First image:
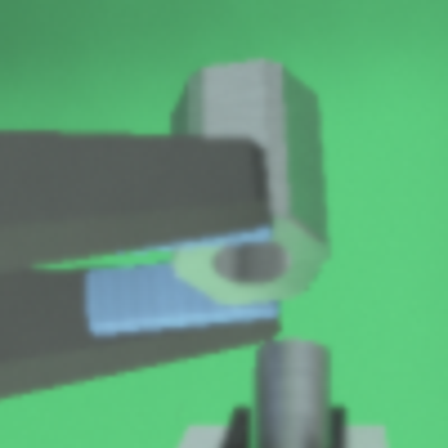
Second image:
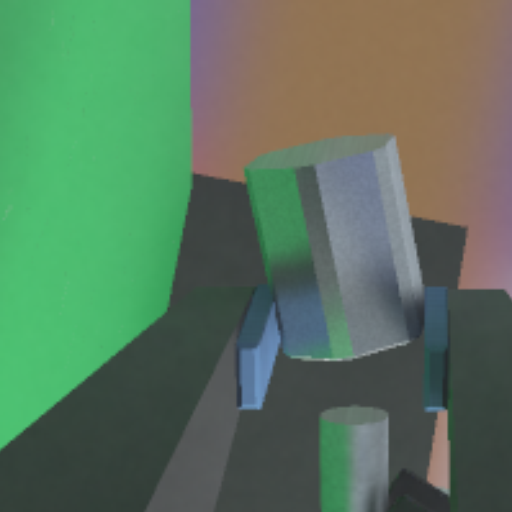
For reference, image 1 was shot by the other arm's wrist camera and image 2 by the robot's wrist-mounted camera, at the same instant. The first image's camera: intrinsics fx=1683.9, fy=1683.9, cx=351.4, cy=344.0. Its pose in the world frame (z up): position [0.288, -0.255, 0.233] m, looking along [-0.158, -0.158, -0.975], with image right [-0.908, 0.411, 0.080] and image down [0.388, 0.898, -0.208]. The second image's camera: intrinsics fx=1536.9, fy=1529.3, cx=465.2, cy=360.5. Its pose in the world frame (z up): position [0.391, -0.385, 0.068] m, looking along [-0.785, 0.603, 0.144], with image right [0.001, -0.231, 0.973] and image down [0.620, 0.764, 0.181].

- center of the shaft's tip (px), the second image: [354, 415]
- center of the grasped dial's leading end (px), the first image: [251, 262]
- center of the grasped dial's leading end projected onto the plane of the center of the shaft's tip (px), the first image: [249, 352]

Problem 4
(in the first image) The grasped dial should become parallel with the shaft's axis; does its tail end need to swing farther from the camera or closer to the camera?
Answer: closer

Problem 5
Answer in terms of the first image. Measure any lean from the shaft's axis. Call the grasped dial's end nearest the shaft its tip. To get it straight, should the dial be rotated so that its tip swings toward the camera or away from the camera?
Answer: Away from the camera
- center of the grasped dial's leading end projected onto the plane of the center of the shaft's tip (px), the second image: [357, 425]
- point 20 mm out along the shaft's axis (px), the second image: [354, 225]
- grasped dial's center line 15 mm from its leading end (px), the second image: [328, 192]
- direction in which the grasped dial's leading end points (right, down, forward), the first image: [0.06, 0.83, -0.56]
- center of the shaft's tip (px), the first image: [293, 354]
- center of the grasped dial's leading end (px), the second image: [357, 337]
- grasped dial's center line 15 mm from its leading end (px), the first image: [247, 141]

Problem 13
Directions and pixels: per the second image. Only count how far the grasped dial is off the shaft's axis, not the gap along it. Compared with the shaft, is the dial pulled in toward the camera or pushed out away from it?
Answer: Pulled in
